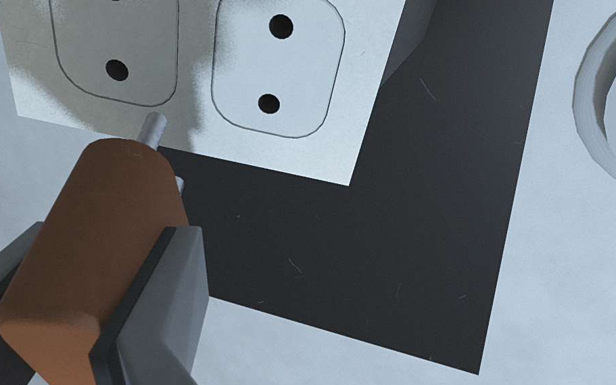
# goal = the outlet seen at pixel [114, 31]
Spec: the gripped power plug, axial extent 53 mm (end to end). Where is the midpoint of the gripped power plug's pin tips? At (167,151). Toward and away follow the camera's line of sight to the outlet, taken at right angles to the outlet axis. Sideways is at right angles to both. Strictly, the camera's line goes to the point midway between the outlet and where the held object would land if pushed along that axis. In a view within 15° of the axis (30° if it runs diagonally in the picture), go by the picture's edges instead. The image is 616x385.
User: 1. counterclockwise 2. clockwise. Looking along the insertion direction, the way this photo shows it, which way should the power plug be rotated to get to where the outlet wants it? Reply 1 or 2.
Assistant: 2
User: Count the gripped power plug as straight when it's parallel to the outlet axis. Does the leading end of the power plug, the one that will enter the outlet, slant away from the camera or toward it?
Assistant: toward
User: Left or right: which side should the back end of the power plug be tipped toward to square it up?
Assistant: Left
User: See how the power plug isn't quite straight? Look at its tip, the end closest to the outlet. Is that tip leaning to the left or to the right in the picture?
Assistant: Left
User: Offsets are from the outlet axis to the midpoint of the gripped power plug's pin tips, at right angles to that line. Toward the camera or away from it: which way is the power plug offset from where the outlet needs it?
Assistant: Away
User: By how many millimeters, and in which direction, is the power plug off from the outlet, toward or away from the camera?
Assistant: 7.7 mm away from the camera
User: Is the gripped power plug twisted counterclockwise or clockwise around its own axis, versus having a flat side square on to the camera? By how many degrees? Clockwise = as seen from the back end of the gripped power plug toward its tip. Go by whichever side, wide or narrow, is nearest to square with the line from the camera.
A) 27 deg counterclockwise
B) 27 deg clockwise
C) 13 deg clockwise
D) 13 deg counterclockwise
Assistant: A
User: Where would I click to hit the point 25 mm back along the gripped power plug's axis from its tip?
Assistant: (135,236)
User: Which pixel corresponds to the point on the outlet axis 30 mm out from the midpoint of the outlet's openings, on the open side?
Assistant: (46,88)
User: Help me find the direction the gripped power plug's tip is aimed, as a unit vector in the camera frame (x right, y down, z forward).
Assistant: [0.04, -0.74, 0.68]
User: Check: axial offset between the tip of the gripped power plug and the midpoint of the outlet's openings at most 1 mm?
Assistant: no
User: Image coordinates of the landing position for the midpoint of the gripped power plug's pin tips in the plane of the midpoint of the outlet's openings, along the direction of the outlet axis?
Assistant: (184,122)
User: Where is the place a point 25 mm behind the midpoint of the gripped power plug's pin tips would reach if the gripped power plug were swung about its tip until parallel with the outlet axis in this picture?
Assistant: (125,221)
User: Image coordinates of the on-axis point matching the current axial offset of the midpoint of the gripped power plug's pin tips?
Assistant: (87,54)
